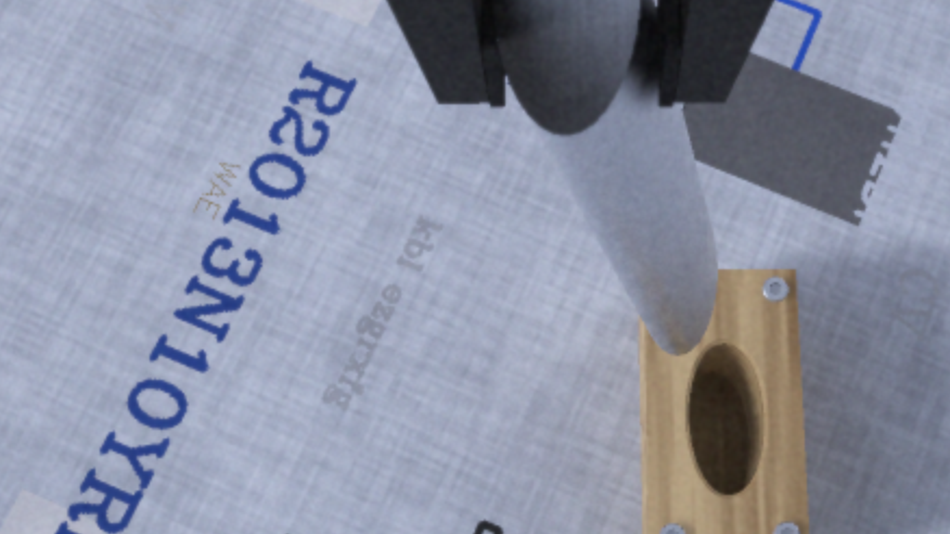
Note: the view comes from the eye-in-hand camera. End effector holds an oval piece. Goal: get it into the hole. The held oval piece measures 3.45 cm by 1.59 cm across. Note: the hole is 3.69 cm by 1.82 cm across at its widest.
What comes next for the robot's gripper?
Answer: Swing the oval piece's back end 9° right and 3° up in the image, pivoting on its leading end. Shift the oval piece 16.6 mm right and 15.1 mm down in the image. Then slide it straight in.
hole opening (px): [727, 417]
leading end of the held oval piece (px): [676, 266]
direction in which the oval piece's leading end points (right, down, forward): [0.12, 0.25, 0.96]
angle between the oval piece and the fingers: 9°
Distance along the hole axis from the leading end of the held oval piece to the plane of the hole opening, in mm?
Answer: Unclear when looking along the axis: about 63 to 99 mm. A look from the side would settle it.
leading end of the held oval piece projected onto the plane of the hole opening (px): [657, 355]
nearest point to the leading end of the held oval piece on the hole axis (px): [764, 344]
